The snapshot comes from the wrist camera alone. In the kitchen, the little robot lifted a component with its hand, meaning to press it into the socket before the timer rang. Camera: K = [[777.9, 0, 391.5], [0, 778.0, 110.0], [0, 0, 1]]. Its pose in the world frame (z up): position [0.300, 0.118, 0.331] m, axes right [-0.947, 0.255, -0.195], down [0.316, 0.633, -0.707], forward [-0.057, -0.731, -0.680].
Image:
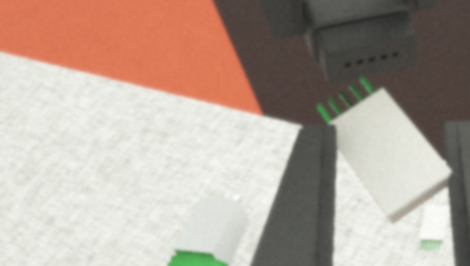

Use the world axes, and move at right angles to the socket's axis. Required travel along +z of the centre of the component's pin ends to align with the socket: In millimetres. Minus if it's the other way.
-0.1

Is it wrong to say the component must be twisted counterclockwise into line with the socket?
Yes

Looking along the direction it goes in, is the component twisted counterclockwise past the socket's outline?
Yes.

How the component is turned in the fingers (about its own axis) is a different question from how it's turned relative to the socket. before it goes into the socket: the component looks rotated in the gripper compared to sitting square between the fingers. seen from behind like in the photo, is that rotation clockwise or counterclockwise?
counterclockwise

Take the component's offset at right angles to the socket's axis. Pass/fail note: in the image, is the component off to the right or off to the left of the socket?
Off to the left

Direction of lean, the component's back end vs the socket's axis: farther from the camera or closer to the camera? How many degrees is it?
3° farther

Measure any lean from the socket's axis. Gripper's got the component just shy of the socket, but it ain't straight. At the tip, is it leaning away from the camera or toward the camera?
Toward

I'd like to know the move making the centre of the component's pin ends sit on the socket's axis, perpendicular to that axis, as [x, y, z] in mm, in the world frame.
[-8.2, 0.0, -0.1]

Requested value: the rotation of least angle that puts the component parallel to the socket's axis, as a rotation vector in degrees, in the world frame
[3, -2, -15]
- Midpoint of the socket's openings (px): (371,60)
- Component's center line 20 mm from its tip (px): (391,159)
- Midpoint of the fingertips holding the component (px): (390,130)
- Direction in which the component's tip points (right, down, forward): [-0.51, -0.63, 0.58]
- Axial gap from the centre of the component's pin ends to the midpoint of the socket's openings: 5.9 mm
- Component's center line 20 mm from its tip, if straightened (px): (365,168)
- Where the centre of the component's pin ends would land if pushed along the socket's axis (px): (333,72)
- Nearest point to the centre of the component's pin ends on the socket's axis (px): (379,79)
